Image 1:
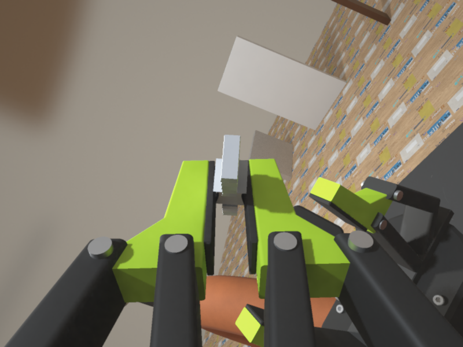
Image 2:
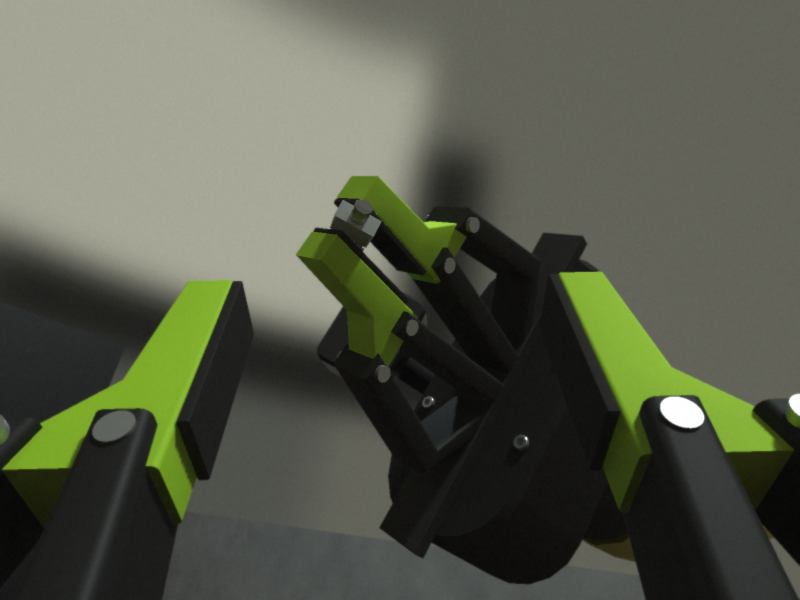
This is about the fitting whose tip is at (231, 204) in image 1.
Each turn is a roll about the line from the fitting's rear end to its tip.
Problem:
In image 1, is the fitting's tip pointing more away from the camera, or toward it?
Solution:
Away

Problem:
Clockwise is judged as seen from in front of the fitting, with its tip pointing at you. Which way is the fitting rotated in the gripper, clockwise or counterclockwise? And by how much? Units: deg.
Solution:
Counterclockwise, 5°
